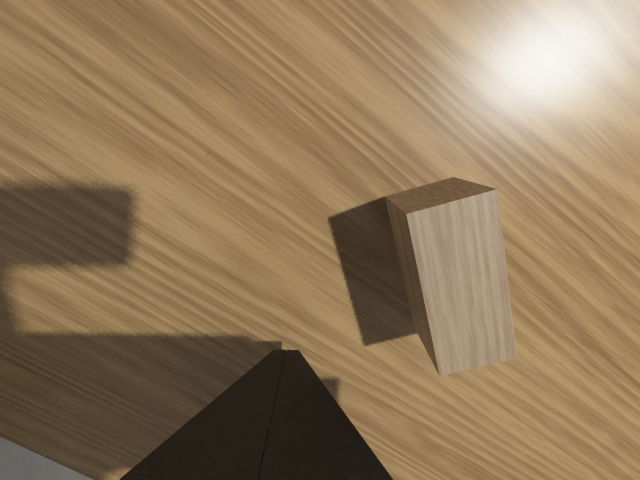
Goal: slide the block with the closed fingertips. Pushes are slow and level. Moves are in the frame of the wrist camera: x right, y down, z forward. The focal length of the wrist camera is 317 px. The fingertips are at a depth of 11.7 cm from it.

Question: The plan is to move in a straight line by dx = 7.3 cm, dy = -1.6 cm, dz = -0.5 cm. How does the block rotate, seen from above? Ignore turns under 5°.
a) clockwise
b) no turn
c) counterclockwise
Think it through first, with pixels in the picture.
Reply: The push goes from (286, 356) to (489, 315).
In the picture, it goes mostly right.
The center of mass is at (446, 272). Projected to the push's height, it's at (441, 266).
The push's line passes below the center of mass.
Pushing right, below the center of mass, turns it counterclockwise.
Answer: c
